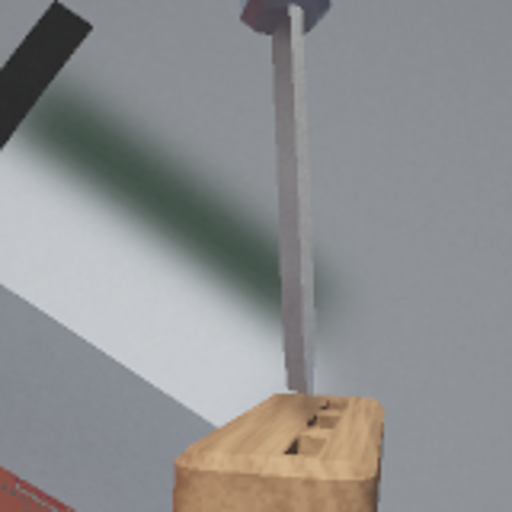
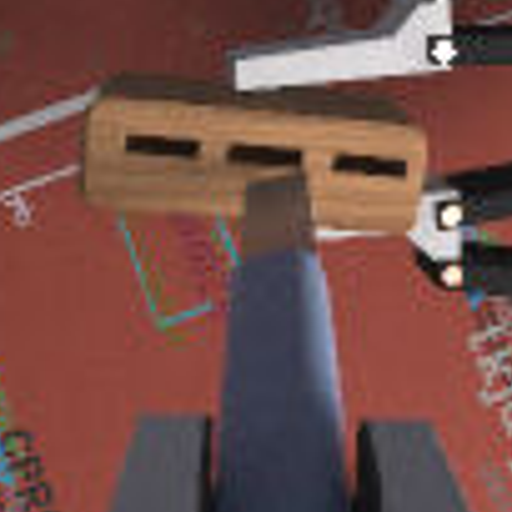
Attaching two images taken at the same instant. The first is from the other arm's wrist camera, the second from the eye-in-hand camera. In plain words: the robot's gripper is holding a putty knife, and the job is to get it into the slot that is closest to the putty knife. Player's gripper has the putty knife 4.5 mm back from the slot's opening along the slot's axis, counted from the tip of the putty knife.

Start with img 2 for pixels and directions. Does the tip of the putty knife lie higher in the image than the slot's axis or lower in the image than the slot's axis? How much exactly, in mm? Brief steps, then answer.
Tip at (276, 178), slot at (265, 155)
Gap along the axis ≈ 4.5 mm
Pushed straight in, it lands at (275, 174)
Its miss has a component of 18.1 px down in the image
Scale that way ≈ 4.65 px/mm
Offset = 18.1 / 4.65 = 3.9 mm
=> 3.9 mm lower

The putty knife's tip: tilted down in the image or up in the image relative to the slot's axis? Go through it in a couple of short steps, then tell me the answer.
Tip at (276, 178)
50 mm back along its center line: (278, 265)
If it were straight, that would be at (284, 244)
The difference has a component of 21.3 px down in the image
At about 5.78 px/mm, that's 21.3 / 5.78 = 3.7 mm
Its back end leans asin(3.7 / 50) = 4° that way, so its tip points up in the image
=> Up

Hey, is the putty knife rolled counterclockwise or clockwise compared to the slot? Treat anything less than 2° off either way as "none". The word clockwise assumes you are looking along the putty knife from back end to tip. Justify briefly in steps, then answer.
Across its tip, its midline runs from (246, 186) to (306, 170)
Matched to the slot, that would run from (245, 175) to (307, 181)
So it's rolled about 21° counterclockwise
=> Counterclockwise

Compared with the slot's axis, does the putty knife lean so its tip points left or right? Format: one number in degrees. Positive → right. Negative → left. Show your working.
Tip at (276, 178)
50 mm back along its center line: (278, 265)
If it were straight, that would be at (284, 244)
The difference has a component of 5.7 px left
At about 6.01 px/mm, that's 5.7 / 6.01 = 0.9 mm
Its back end leans asin(0.9 / 50) = 1° that way, so its tip points right
=> 1

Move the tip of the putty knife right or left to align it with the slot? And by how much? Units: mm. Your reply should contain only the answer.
2.2 mm left

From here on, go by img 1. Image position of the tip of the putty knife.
(299, 392)

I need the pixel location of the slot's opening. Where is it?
(323, 420)

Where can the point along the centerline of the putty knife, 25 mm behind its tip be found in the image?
(294, 229)

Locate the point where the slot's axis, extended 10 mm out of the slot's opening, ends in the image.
(327, 356)

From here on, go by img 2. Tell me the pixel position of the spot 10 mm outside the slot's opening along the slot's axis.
(266, 165)

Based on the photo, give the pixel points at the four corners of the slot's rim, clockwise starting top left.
(229, 142), (303, 149), (301, 168), (227, 161)

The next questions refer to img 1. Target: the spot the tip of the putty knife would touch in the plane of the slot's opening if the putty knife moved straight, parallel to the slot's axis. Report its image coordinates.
(298, 421)

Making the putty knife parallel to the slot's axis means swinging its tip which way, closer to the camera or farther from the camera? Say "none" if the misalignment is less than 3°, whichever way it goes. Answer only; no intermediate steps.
none
